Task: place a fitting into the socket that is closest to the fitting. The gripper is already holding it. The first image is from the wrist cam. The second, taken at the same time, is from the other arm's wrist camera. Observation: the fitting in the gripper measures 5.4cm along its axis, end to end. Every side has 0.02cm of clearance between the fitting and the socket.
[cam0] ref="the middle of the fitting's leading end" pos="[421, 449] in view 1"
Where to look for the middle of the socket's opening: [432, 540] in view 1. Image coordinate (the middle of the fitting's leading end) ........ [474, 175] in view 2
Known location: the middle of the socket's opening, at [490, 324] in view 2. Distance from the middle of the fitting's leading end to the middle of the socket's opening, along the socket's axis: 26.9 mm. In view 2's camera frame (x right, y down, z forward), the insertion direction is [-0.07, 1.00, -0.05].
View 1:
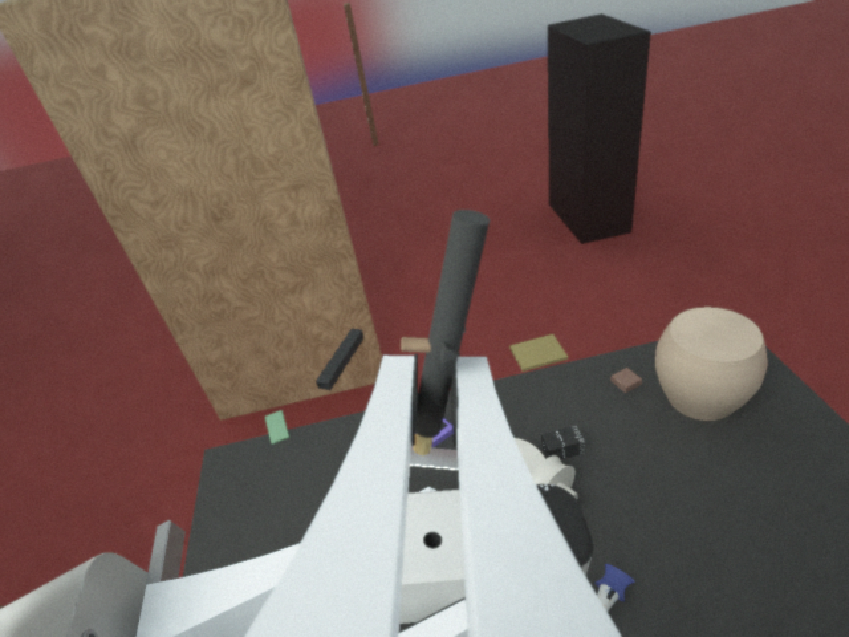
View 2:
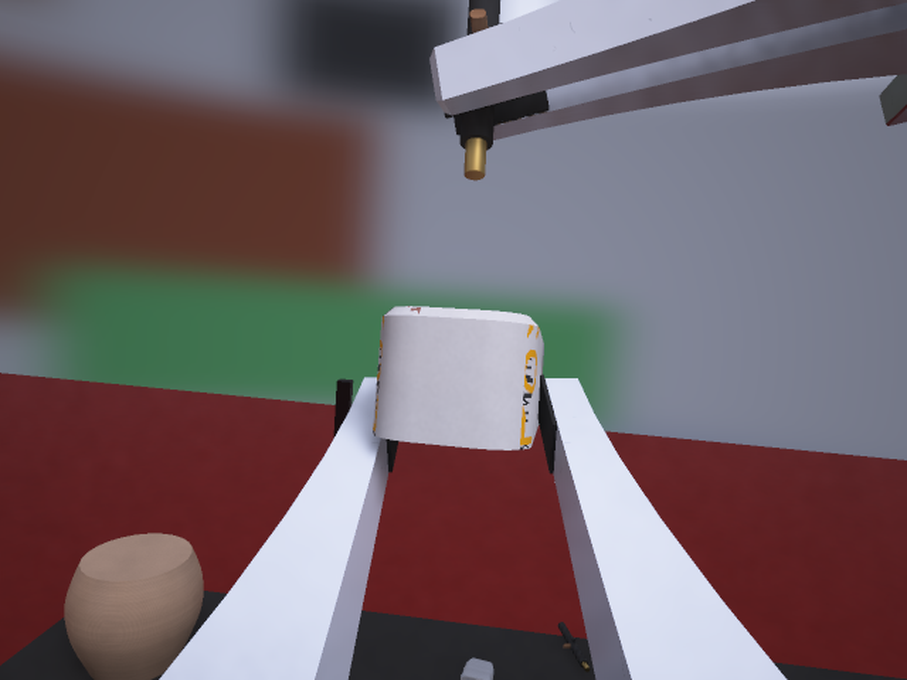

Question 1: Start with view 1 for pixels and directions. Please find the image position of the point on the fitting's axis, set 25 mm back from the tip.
[441, 356]
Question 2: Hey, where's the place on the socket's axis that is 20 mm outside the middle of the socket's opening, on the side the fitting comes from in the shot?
[434, 486]
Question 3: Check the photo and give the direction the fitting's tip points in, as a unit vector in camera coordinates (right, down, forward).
[-0.15, 0.83, 0.54]
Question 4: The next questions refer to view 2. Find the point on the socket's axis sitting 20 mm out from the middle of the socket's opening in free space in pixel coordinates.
[498, 216]
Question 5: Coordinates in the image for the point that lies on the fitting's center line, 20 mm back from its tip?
[480, 78]
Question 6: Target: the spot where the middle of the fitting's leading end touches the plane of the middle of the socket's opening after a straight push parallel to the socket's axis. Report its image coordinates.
[463, 322]
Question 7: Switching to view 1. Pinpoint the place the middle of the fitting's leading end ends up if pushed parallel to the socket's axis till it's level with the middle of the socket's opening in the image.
[421, 523]
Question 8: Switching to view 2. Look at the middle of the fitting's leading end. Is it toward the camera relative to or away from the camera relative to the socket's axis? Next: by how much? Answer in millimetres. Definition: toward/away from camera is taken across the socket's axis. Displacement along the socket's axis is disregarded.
1.7 mm toward
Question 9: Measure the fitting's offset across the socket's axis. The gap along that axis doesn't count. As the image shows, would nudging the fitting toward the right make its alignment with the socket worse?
No
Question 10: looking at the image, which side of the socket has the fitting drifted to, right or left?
left
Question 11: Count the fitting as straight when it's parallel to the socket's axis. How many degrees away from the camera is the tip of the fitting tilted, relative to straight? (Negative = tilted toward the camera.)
-9°
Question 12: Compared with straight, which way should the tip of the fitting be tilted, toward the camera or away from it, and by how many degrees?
Away from the camera, 9°
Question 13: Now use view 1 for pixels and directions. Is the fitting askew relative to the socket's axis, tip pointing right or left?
Left
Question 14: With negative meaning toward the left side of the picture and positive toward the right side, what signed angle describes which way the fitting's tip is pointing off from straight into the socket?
-8°
